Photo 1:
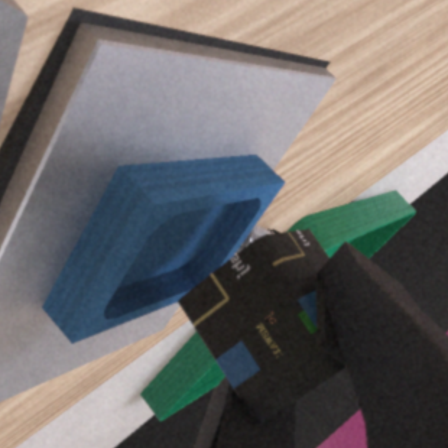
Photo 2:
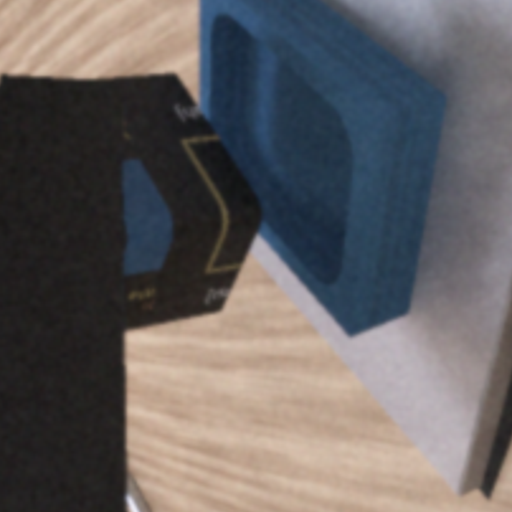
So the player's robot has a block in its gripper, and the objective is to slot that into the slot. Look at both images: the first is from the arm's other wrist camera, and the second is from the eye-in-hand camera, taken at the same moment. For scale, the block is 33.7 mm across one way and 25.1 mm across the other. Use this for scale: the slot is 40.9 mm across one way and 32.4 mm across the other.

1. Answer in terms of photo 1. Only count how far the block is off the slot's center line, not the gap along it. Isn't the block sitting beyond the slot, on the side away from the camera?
No

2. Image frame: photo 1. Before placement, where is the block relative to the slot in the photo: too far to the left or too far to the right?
It's too far to the right.

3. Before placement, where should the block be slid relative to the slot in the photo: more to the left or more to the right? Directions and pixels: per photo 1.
It should be slid more to the left.

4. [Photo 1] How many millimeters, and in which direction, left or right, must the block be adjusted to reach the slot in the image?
9 mm, left

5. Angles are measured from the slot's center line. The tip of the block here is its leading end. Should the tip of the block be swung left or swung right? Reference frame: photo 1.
It should be swung left.

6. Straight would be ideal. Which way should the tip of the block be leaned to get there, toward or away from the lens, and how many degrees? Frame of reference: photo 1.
Away from the lens, 7°

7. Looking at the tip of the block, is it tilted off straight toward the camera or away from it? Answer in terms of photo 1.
Toward
